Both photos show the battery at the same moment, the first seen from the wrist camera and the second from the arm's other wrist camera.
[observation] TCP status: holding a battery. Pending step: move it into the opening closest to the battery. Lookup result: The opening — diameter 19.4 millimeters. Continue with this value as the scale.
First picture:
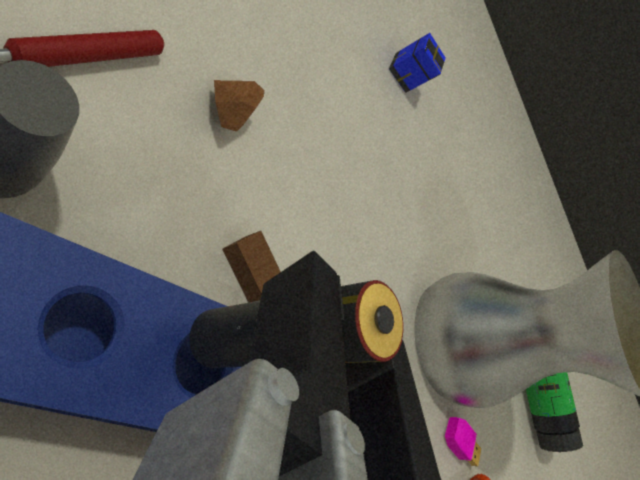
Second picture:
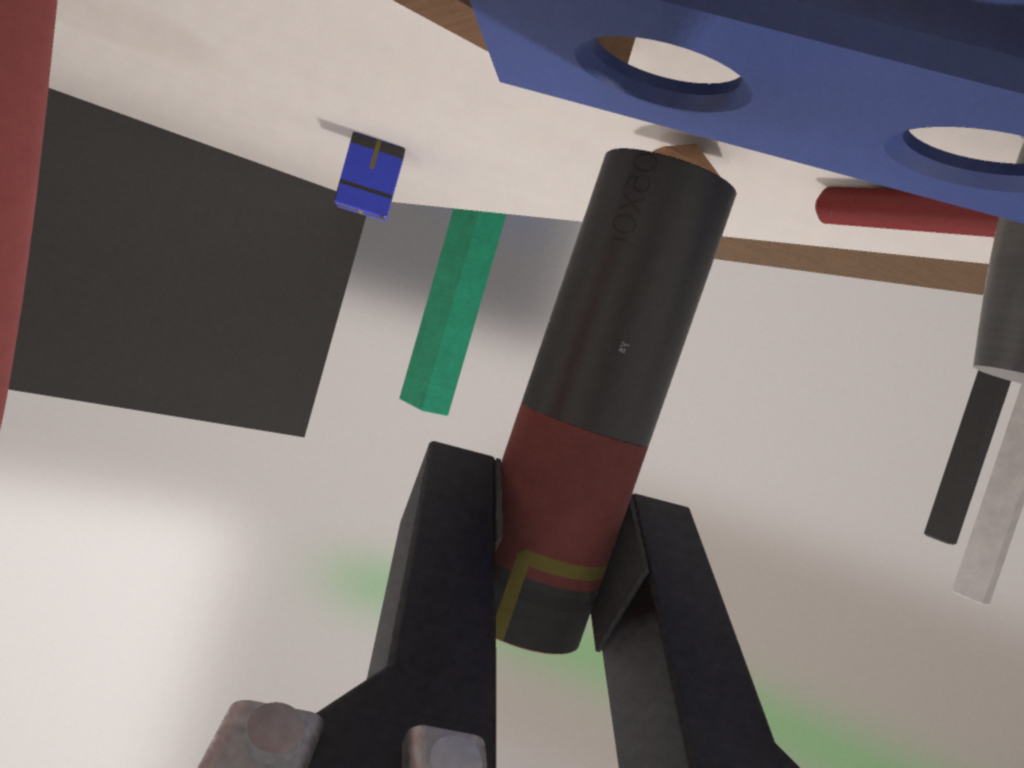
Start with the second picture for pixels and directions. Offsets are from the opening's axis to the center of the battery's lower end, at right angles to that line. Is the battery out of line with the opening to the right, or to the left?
right
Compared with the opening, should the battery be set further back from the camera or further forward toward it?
Further forward
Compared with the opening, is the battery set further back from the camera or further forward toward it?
Further back
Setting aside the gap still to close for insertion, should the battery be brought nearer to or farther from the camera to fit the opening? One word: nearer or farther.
nearer
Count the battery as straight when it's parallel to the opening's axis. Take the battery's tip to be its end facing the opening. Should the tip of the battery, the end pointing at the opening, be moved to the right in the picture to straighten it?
No
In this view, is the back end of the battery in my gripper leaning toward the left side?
Yes
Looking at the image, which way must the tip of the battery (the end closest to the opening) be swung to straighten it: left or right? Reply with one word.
left
